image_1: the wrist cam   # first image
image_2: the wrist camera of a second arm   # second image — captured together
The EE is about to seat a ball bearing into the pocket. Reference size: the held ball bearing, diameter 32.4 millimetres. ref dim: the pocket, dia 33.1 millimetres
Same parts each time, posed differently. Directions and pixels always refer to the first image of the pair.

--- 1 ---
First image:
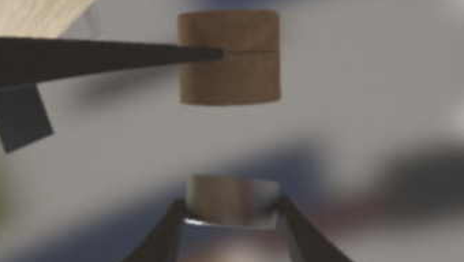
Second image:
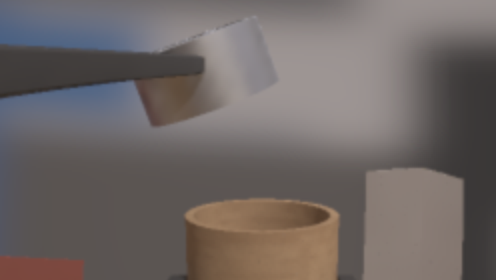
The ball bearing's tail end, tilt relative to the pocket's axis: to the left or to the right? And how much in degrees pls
7.0° left

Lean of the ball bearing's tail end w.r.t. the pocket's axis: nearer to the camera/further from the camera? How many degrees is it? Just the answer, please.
18.6° nearer
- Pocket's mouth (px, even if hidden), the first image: (230, 99)
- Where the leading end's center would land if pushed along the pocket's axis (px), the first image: (231, 103)

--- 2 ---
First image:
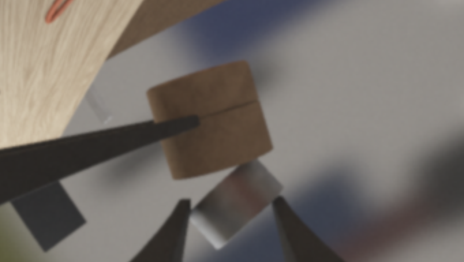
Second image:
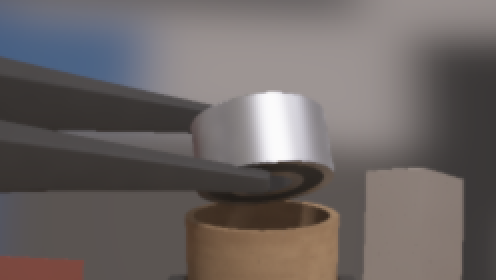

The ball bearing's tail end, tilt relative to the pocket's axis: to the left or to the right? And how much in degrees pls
25.3° right

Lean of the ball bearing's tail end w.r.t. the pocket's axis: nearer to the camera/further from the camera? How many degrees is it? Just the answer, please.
13.4° nearer
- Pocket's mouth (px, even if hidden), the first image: (222, 162)
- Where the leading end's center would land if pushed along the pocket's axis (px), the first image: (213, 164)

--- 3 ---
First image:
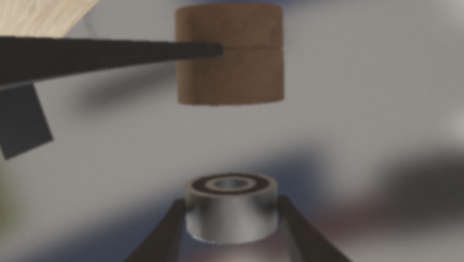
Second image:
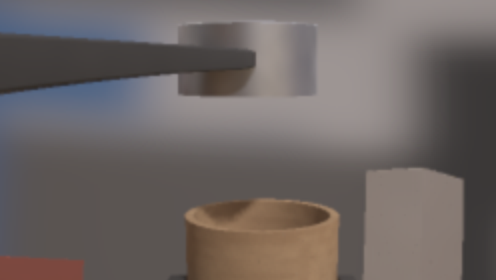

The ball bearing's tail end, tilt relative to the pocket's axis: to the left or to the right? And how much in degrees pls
0.1° left

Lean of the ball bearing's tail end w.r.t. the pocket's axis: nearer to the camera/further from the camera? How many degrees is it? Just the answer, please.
0.3° further
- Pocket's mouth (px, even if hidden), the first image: (231, 99)
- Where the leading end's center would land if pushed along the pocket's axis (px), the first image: (227, 100)

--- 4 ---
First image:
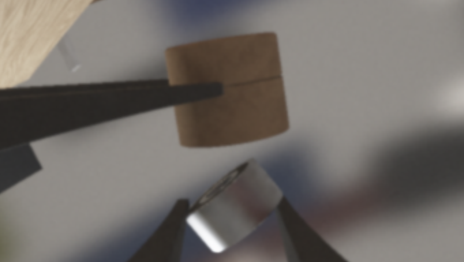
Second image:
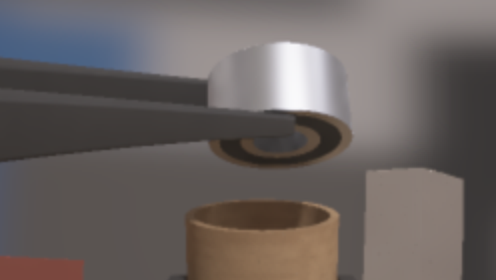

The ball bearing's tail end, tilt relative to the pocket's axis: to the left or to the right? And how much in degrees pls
30.5° right

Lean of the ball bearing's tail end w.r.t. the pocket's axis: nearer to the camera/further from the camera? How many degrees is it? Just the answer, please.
6.2° nearer
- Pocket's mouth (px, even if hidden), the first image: (234, 134)
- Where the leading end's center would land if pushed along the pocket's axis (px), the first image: (210, 135)

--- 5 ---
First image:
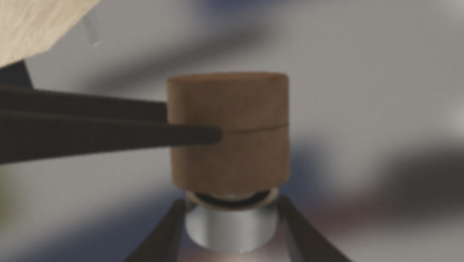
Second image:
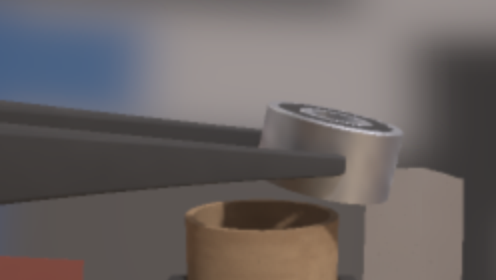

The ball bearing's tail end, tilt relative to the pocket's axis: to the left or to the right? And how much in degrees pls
2.3° left

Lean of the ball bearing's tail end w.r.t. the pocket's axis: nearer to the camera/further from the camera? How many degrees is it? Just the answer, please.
11.3° further
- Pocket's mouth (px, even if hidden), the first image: (230, 176)
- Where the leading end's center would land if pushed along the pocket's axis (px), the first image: (230, 165)
